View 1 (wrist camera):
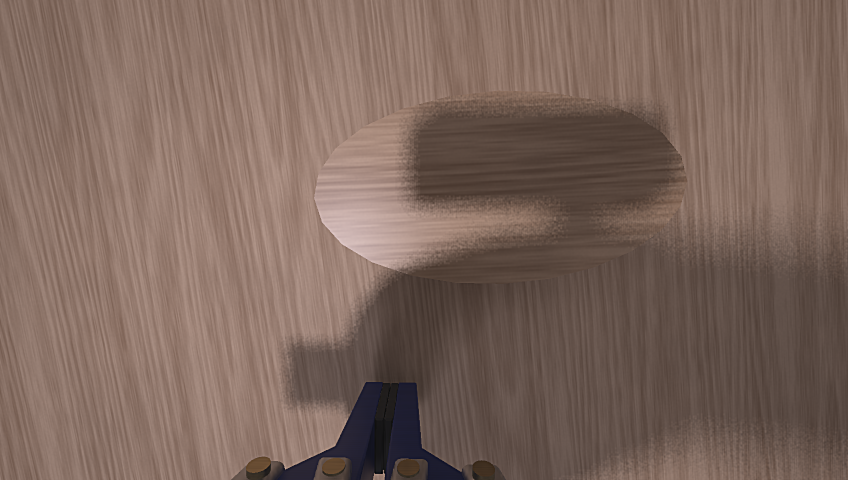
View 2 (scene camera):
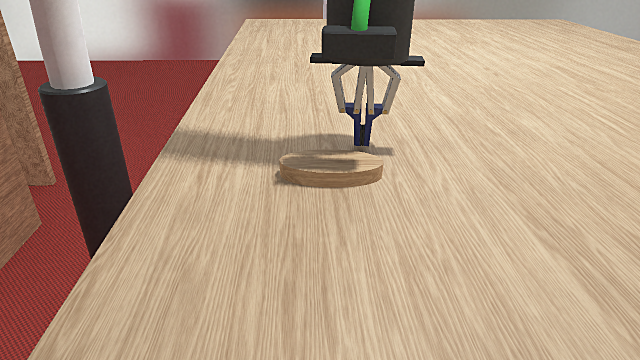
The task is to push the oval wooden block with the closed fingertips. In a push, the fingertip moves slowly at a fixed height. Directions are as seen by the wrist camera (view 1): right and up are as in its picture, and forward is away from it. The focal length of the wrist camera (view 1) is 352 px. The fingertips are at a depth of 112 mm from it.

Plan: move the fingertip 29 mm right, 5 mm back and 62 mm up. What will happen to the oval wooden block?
It slides along with almost no turn.

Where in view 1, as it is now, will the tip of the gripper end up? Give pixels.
(483, 211)

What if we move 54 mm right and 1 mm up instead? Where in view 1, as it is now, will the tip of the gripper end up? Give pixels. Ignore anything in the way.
(559, 401)

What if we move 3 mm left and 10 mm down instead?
(382, 435)

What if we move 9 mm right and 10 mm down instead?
(418, 436)

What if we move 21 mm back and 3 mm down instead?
(383, 456)

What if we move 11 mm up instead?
(390, 371)
